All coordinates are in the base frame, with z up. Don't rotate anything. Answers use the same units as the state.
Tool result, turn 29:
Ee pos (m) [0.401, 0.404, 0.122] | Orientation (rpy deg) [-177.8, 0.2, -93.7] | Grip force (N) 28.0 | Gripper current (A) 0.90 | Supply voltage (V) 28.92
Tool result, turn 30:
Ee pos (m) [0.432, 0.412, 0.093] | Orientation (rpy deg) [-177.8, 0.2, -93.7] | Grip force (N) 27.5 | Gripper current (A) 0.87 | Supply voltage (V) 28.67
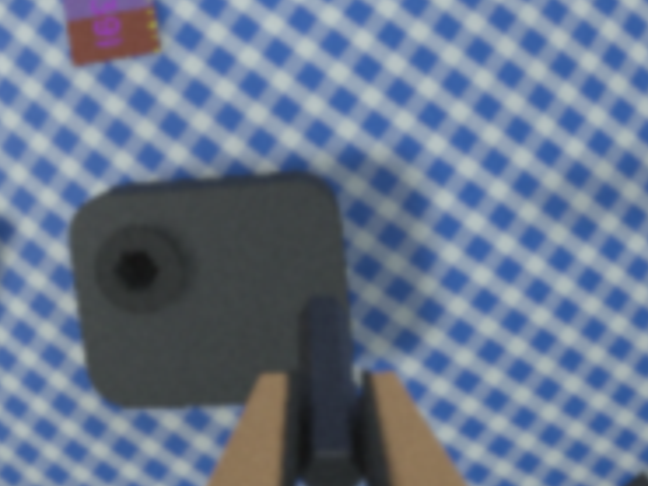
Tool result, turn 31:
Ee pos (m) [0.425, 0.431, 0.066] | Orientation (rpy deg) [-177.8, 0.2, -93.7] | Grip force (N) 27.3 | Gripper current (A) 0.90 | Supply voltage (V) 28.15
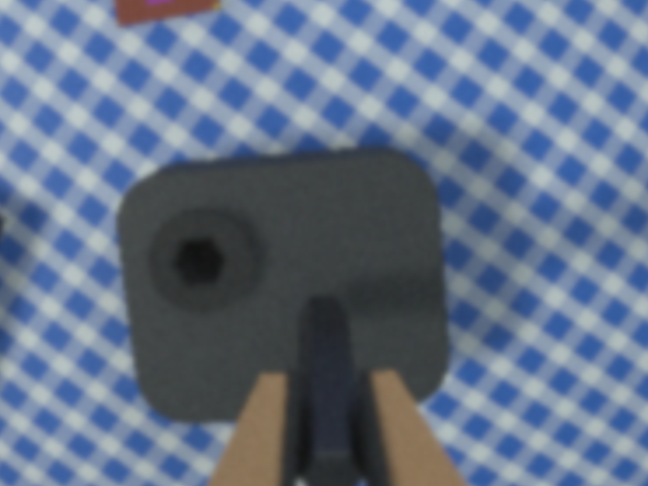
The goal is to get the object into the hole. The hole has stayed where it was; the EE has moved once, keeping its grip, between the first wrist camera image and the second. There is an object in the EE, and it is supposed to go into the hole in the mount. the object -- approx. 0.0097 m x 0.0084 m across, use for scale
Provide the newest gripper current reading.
0.90 A
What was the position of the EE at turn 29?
[0.401, 0.404, 0.122]
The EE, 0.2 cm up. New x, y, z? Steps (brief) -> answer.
Now at [0.425, 0.431, 0.066]
Move by [0.000, 0.000, 0.002]
x: 0.425 + 0.000 = 0.425
y: 0.431 + 0.000 = 0.431
z: 0.066 + 0.002 = 0.068
Answer: [0.425, 0.431, 0.068]
